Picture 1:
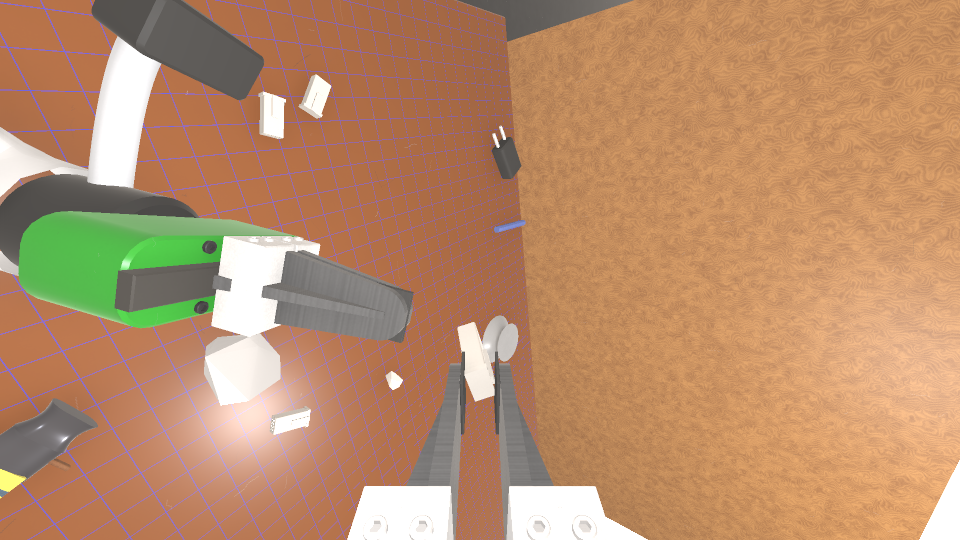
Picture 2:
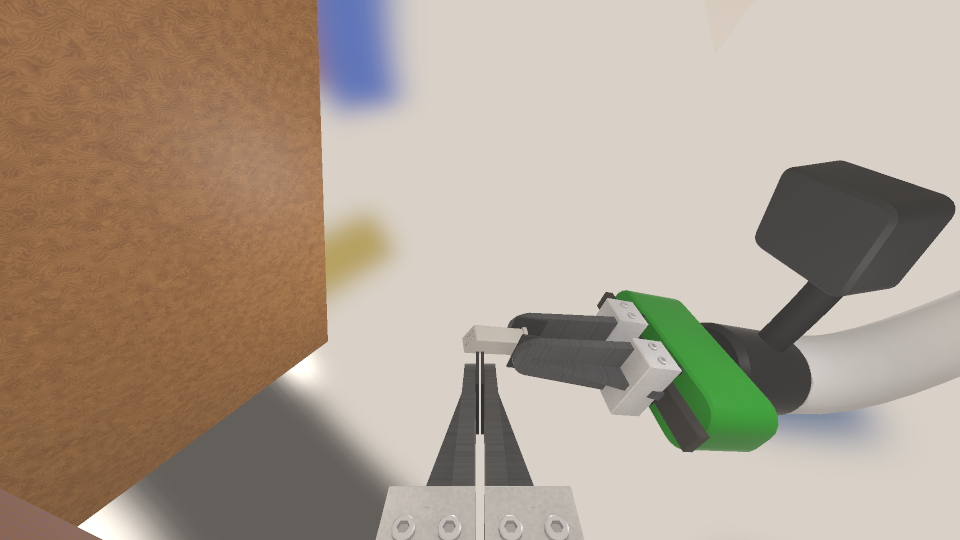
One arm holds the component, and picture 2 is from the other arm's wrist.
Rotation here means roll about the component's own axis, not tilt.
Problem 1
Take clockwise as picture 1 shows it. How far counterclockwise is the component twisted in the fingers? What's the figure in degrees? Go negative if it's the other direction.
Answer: 14.7
